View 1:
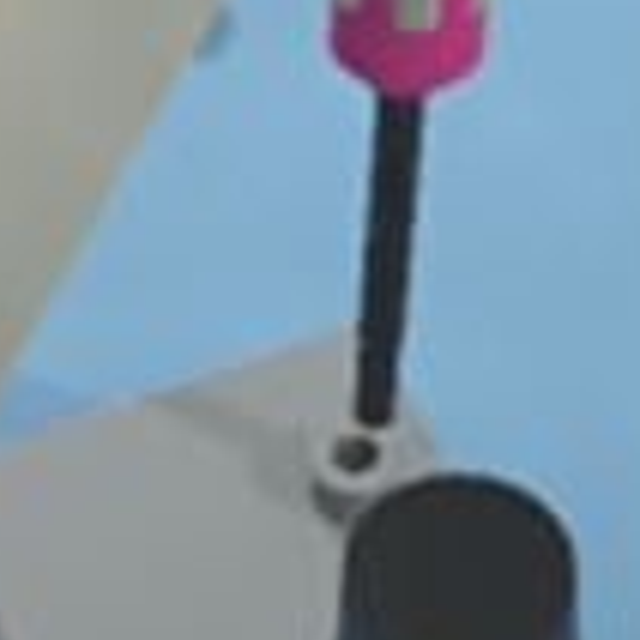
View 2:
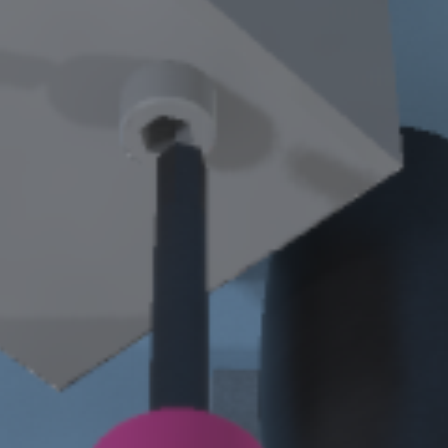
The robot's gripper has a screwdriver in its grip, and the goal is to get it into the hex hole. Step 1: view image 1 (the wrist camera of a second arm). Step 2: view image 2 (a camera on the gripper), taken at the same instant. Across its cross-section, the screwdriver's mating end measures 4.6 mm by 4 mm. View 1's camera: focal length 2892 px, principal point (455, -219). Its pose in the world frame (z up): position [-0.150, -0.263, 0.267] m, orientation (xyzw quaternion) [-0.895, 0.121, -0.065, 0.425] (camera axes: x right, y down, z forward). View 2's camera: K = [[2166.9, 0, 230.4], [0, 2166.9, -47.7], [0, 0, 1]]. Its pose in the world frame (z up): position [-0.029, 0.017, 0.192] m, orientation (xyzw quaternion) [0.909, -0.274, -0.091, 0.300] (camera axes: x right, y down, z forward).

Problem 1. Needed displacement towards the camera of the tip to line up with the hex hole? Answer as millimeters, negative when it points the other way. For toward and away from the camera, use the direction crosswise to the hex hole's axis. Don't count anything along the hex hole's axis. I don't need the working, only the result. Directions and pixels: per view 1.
+0.7

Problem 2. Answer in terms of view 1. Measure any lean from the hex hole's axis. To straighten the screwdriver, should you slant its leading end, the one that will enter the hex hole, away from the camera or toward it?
away

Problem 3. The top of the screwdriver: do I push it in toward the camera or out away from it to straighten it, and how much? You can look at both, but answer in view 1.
In toward the camera, 9 degrees

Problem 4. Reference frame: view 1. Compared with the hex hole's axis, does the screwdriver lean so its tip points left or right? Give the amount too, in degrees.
4 degrees left

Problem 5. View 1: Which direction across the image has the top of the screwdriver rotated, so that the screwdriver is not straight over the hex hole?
Right
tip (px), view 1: (373, 417)
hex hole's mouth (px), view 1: (355, 454)
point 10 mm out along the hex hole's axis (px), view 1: (354, 387)
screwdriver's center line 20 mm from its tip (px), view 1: (387, 254)
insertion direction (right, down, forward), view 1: [-0.01, 0.78, 0.63]
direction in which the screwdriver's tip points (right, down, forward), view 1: [-0.08, 0.86, 0.50]
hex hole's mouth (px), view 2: (167, 136)
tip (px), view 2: (182, 161)
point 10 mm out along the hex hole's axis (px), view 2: (164, 210)
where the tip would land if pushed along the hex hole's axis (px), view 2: (183, 126)
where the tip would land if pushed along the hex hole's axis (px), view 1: (374, 448)
